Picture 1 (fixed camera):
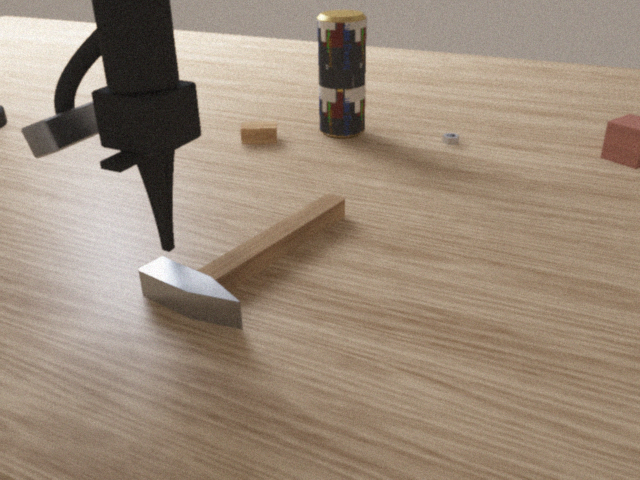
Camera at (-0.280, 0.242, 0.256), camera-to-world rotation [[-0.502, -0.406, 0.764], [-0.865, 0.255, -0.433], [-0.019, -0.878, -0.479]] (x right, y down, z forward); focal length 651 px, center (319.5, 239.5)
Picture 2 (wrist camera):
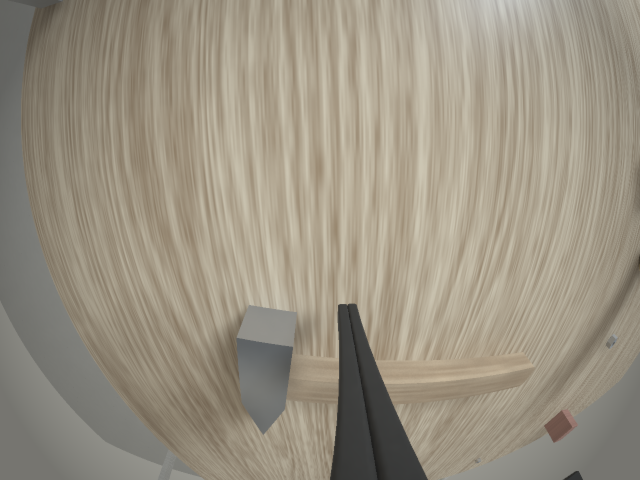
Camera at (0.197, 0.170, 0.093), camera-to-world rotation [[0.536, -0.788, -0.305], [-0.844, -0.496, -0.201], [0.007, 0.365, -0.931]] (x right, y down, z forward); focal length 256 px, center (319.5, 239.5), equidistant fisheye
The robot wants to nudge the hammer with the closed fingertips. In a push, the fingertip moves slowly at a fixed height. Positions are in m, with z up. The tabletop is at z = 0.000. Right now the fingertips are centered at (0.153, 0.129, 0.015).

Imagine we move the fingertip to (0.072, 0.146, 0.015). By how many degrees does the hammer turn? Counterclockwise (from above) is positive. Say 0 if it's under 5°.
41
